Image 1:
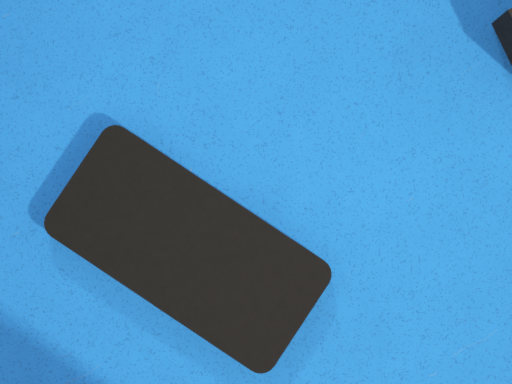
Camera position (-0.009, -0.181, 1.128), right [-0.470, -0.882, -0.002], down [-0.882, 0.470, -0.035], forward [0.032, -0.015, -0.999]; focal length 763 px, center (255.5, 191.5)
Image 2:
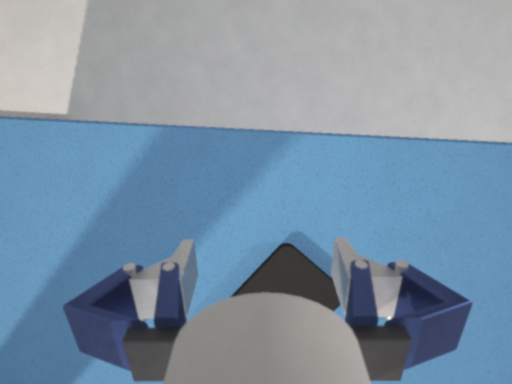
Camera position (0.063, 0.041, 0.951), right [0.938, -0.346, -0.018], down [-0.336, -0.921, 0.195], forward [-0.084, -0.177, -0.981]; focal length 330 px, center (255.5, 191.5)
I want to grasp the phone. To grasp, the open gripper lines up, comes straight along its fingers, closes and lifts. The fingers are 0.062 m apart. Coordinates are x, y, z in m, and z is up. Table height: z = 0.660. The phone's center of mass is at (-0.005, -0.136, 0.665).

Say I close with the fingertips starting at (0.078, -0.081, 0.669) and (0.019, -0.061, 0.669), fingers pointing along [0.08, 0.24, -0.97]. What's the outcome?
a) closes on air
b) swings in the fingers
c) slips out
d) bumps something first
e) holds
c
